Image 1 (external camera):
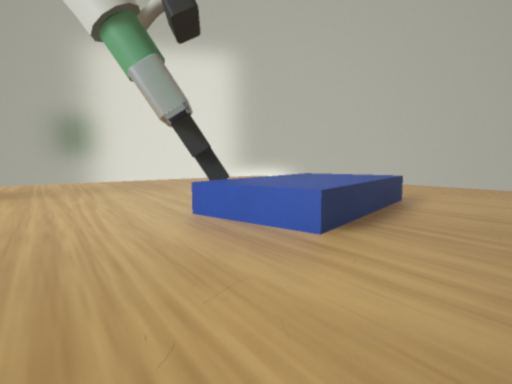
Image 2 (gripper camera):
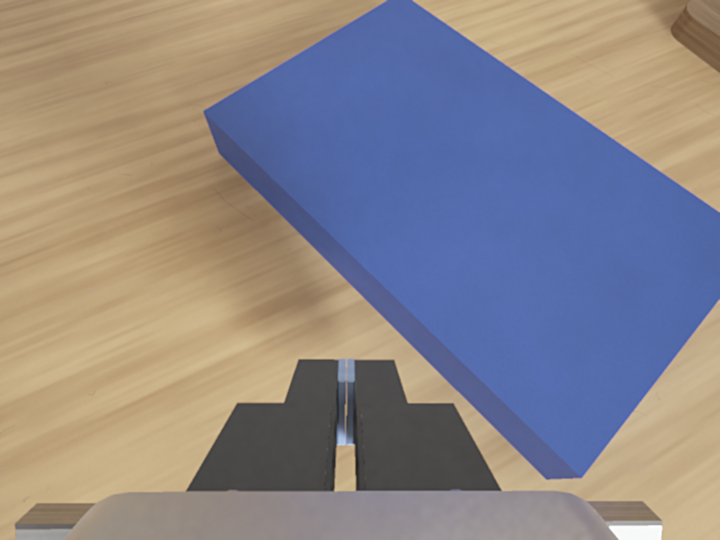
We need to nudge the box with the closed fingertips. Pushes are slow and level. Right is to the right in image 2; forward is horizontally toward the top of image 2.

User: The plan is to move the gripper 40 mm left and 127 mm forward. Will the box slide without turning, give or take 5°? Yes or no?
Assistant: No

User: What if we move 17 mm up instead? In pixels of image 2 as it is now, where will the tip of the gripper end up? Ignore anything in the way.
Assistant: (346, 376)
